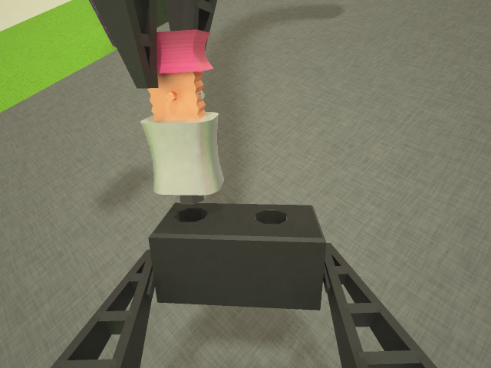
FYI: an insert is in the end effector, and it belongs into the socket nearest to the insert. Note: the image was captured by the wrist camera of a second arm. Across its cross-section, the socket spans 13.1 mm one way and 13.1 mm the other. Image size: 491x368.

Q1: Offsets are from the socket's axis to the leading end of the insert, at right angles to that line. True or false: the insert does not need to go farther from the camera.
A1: True
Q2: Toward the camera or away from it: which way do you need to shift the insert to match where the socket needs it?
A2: Toward
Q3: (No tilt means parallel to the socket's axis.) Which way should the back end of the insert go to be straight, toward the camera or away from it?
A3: Away from the camera, by 4°.
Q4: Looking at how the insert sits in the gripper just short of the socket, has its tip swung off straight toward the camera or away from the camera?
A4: Its tip has swung 4° away from the camera.
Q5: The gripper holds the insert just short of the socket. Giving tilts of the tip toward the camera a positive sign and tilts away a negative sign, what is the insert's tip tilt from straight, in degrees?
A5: -4°
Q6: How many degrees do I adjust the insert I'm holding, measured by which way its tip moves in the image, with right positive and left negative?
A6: -3°
